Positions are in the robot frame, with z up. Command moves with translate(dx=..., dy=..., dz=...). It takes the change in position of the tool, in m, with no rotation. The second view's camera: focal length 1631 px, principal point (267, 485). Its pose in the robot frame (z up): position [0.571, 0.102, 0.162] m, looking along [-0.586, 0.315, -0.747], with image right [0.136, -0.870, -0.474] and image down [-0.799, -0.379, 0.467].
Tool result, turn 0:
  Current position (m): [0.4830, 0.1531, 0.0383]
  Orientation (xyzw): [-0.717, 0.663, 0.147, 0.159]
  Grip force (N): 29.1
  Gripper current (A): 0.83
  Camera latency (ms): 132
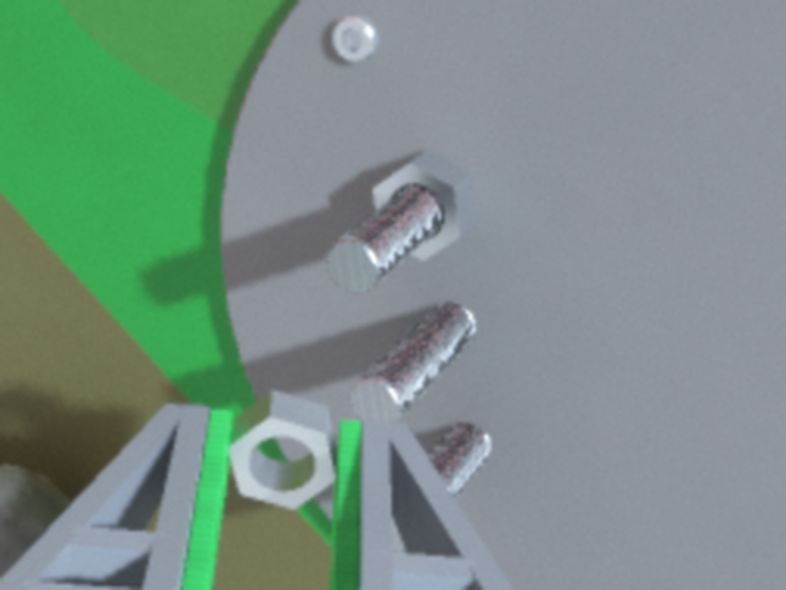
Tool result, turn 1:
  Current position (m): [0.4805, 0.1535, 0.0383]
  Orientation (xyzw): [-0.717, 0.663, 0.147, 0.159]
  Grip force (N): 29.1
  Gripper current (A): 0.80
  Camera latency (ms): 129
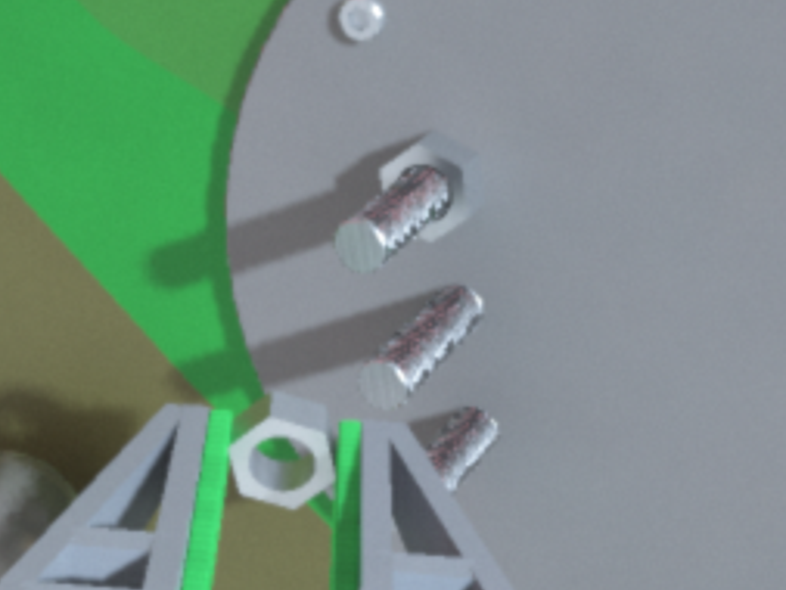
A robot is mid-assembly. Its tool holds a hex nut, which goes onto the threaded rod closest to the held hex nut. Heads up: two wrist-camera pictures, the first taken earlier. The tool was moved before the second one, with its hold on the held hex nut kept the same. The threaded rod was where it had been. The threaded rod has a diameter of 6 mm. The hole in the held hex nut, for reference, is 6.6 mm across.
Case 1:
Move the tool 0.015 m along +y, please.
translate(dx=0.0000, dy=0.0150, dz=0.0000)
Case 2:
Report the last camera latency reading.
129 ms
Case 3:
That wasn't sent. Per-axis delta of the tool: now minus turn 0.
[-0.0025, 0.0004, 0.0000]
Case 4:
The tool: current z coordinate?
0.0383 m
